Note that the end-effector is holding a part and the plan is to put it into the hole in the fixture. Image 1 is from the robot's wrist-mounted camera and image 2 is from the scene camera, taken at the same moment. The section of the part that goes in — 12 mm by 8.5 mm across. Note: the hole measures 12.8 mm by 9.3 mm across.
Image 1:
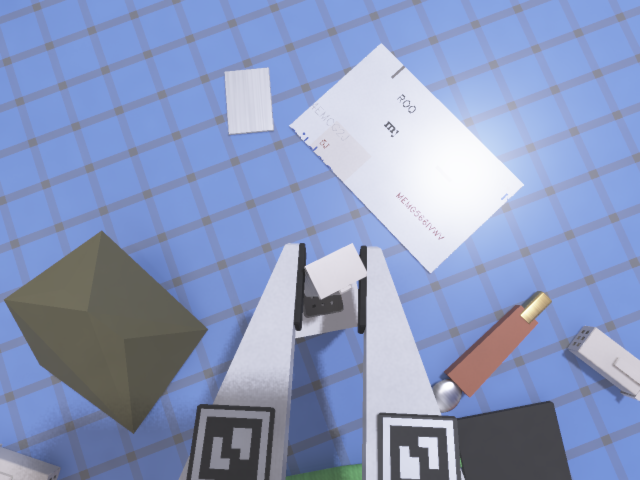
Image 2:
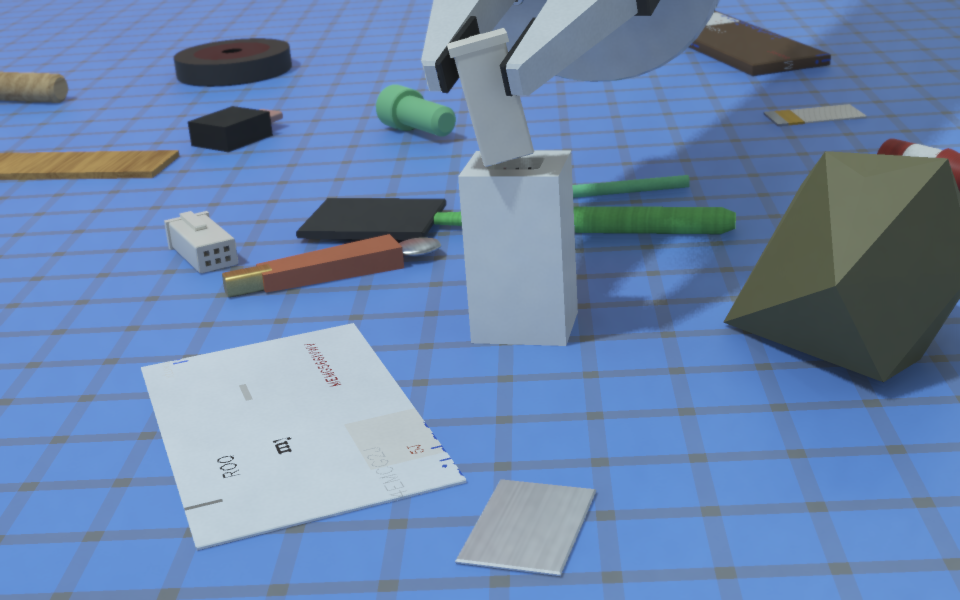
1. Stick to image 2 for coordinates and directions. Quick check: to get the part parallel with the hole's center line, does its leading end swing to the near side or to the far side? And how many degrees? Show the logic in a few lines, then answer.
If it were straight, the part would be seen about 73° from end-on
It's seen about 77° from end-on
Its tail end leans 77 - 73 = 4° to the far side, so its leading end points to the near side
So: 4 deg to the far side
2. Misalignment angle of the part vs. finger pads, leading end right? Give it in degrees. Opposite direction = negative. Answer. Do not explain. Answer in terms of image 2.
11
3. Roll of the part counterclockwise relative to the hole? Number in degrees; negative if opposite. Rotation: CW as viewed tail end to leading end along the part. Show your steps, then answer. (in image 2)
Across its leading end, its midline runs from (483, 163) to (533, 149)
Matched to the hole, that would run from (483, 161) to (532, 151)
So it's rolled about 16° counterclockwise
So: 16
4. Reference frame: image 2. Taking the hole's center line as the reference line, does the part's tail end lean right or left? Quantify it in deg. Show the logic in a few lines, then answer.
Leading end at (508, 156)
20 mm back along its center line: (485, 73)
If it were straight, that would be at (503, 71)
The difference has a component of 17.4 px left
At about 4.42 px/mm, that's 17.4 / 4.42 = 3.9 mm
Its tail end leans asin(3.9 / 20) = 11° that way, so its leading end points right
So: 11 deg left
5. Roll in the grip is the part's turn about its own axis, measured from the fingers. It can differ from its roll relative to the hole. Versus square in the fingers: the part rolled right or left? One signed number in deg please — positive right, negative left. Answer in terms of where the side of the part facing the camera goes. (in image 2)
29
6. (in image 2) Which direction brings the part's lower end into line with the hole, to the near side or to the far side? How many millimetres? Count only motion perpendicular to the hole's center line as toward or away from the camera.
7.2 mm to the far side
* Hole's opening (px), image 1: (321, 300)
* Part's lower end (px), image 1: (317, 276)
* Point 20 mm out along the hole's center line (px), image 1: (319, 301)
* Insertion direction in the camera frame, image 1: [0.02, 0.11, 0.99]
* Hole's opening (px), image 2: (515, 163)
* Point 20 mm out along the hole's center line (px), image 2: (510, 80)
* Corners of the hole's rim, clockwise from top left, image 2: (493, 157), (545, 157), (539, 169), (485, 169)
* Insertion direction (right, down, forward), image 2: [0.07, 0.92, 0.39]
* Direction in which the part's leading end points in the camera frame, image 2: [0.26, 0.91, 0.33]
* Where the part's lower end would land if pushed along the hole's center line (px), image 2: (509, 172)
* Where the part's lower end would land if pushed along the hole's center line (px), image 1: (318, 277)
